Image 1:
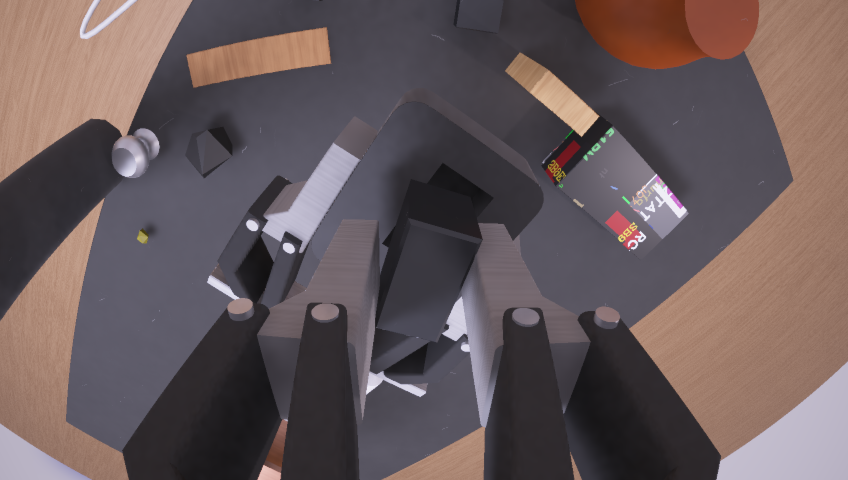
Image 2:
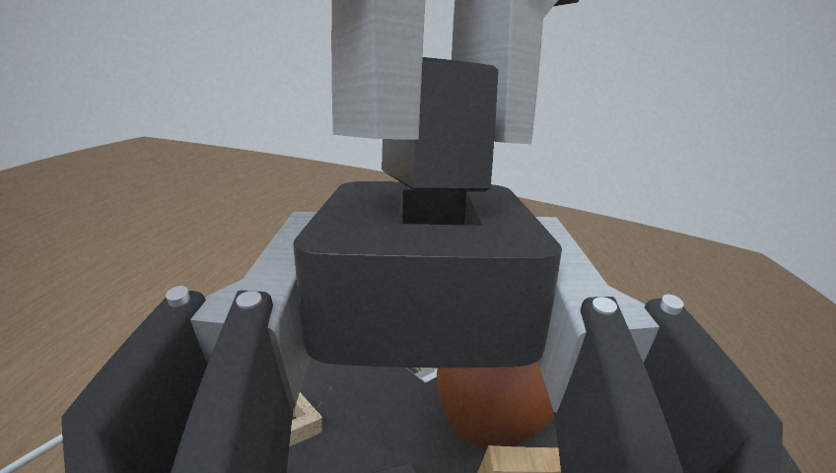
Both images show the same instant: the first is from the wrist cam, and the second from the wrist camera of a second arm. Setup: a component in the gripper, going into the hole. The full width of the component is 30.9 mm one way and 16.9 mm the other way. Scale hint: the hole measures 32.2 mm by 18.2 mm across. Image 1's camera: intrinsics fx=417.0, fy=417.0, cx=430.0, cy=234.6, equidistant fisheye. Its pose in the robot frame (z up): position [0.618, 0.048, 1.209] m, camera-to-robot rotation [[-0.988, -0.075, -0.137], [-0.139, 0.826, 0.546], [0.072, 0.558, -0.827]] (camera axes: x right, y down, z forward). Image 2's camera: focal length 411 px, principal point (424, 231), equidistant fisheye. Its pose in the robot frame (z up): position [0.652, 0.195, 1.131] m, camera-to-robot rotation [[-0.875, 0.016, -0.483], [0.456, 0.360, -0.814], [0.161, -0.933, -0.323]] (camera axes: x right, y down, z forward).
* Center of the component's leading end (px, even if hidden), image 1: (423, 235)
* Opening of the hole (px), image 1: (436, 221)
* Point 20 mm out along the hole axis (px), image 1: (434, 257)
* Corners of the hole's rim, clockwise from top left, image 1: (442, 162), (494, 197), (430, 272), (381, 243)
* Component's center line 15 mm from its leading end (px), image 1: (423, 262)
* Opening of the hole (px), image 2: (437, 204)
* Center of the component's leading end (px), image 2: (429, 181)
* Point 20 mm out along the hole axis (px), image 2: (439, 124)
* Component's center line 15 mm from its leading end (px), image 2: (432, 117)
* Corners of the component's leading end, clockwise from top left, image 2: (385, 173), (439, 173), (484, 191), (415, 191)
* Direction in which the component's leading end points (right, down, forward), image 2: [-0.05, 0.96, 0.26]
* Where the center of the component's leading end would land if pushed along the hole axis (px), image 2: (428, 207)
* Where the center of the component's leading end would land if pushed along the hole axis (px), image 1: (424, 224)

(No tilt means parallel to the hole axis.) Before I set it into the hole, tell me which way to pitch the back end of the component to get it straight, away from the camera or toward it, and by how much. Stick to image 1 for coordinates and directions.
Away from the camera by 3°

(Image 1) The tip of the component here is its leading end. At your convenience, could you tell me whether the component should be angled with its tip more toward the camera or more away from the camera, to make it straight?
Toward

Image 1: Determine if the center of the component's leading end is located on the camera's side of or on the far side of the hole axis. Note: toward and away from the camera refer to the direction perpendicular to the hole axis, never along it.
Far side

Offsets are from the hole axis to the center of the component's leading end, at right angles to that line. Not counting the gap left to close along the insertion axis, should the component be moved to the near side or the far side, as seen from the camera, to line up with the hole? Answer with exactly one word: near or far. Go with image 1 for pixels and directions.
near

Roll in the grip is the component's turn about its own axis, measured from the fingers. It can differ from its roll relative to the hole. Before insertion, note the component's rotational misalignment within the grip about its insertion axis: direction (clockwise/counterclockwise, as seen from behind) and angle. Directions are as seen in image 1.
Clockwise, 16°

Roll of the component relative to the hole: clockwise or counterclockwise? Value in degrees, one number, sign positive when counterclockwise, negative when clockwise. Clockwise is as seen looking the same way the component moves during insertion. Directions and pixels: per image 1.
+17

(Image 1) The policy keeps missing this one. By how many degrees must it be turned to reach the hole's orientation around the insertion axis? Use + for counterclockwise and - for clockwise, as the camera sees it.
-17°

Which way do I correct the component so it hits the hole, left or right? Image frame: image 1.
right

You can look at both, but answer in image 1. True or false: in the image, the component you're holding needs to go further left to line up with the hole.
False

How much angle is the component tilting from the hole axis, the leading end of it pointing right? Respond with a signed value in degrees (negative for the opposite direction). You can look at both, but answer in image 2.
-1

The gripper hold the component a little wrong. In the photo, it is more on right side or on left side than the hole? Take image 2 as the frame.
Left side
